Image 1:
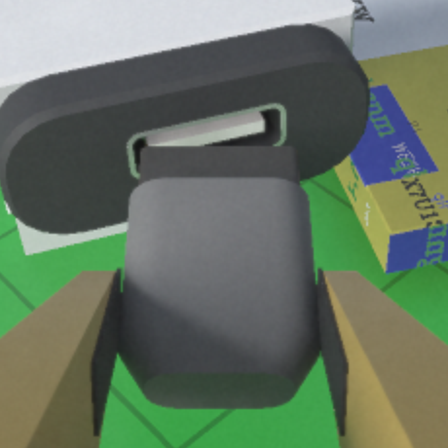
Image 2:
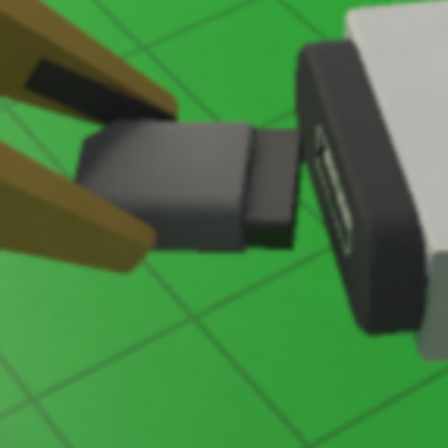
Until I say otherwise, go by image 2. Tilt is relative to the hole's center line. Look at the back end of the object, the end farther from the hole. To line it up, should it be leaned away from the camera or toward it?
Toward it
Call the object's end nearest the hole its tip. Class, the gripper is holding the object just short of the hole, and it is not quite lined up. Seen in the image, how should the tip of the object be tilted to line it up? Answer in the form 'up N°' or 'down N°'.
up 7°
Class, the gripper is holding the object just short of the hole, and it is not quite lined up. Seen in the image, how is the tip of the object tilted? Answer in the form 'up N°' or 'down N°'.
down 7°
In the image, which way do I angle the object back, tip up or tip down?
Tip up
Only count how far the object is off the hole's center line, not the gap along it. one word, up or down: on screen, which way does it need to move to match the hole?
down
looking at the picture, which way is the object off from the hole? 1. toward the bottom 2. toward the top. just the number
2
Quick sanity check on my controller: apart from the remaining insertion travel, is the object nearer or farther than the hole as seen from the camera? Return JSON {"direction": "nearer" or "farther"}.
{"direction": "nearer"}
